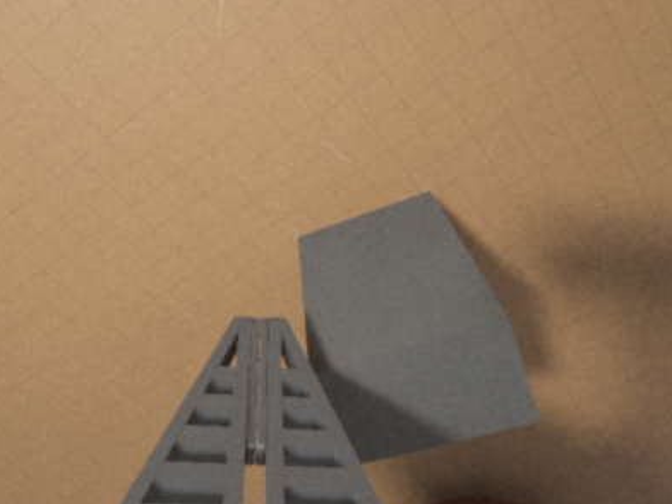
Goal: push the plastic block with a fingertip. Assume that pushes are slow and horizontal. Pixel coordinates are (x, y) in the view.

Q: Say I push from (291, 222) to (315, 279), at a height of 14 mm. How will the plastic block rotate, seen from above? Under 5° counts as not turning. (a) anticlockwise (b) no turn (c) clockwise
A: a
